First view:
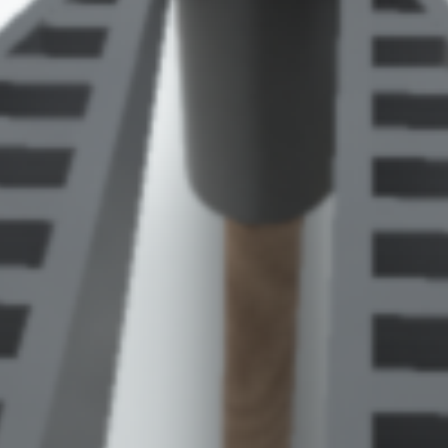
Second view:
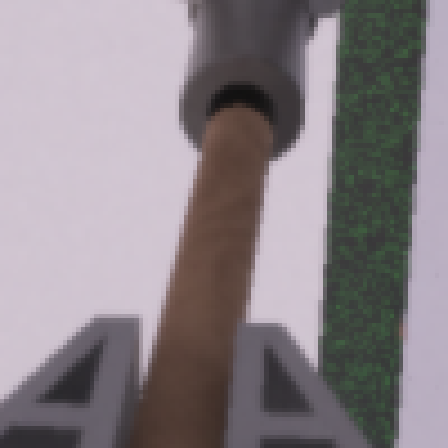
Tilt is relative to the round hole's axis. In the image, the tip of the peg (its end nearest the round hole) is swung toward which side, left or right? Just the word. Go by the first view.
right
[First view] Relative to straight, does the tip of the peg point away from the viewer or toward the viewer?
away
